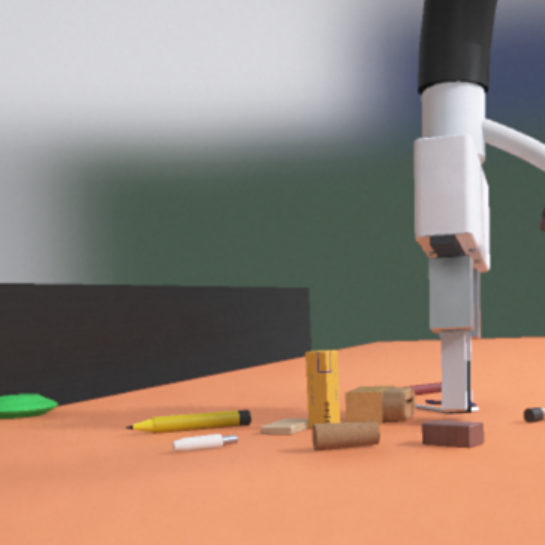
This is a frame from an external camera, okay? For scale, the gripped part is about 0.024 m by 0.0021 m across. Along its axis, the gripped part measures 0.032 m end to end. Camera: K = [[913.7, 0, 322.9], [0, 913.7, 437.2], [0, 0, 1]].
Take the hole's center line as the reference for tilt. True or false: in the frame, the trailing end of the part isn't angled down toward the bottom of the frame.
False

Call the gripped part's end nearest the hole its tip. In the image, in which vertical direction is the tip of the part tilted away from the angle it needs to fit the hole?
Up

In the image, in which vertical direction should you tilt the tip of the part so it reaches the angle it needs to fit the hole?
Down
